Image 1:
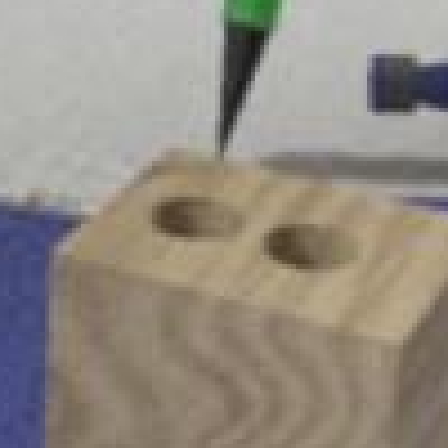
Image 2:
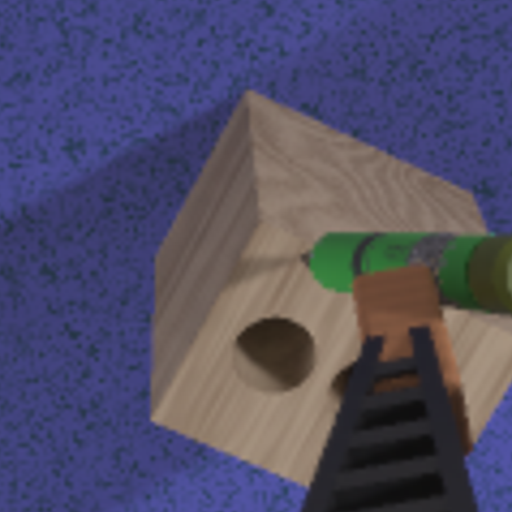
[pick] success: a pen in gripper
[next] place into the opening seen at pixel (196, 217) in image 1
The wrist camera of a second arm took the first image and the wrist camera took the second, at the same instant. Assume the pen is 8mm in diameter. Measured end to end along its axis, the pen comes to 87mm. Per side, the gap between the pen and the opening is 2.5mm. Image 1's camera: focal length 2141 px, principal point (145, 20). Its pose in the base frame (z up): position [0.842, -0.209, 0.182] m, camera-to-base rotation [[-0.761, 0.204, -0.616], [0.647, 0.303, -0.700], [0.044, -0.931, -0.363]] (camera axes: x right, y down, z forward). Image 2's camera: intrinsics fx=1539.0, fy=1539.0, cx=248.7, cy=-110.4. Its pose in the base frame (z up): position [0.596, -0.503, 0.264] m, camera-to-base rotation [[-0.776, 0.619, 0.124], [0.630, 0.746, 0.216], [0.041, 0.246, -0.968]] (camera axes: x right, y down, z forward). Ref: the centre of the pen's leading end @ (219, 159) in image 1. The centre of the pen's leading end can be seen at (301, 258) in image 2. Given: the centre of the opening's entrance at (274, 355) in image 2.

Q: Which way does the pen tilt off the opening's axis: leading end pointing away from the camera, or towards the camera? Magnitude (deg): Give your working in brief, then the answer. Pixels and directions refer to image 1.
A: If it were straight, the pen would be seen about 65° from end-on
It's seen about 92° from end-on
Its rear end leans 92 - 65 = 27° away from the camera, so its leading end points towards the camera
=> 27 deg towards
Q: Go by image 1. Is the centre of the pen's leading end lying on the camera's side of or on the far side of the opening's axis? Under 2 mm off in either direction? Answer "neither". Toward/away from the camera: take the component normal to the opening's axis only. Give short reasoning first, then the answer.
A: Image 1: leading end at (219, 159), opening at (196, 217)
Image 2: leading end at (301, 258), opening at (274, 355)
Let g be the gap along the axis, d the offset away from image 1's camera, and s the offset to the right in image 1
s ≈ 2.7 mm
In image 1 it looks 8.4 mm out along the axis: 0.9 g + 0.45 d = 8.4
In image 2 it looks -13.4 mm out along the axis: 0.52 g - 0.84 d + 0.15 s = -13.4
Solving: g = 0.9 mm, d = 17.0 mm
=> Far side
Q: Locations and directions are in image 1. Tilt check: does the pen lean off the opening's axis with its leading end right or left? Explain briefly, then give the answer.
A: Leading end at (219, 159)
20 mm back along its center line: (249, 21)
If it were straight, that would be at (227, 27)
The difference has a component of 22.4 px right
At about 7.17 px/mm, that's 22.4 / 7.17 = 3.1 mm
Its rear end leans asin(3.1 / 20) = 9° that way, so its leading end points left
=> Left
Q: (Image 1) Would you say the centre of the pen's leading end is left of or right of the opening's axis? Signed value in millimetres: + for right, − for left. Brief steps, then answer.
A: Leading end at (219, 159), opening at (196, 217)
Gap along the axis ≈ 1.0 mm
Pushed straight in, it lands at (218, 165)
Its miss has a component of 19.4 px right
Scale that way ≈ 7.28 px/mm
Offset = 19.4 / 7.28 = 2.7 mm
=> +2.7
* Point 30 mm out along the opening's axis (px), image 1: (208, 8)
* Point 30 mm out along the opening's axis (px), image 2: (287, 476)
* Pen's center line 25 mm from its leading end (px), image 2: (349, 262)
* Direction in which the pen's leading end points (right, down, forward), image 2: [-0.23, 0.21, 0.95]
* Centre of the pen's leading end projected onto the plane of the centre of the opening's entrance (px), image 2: (300, 255)
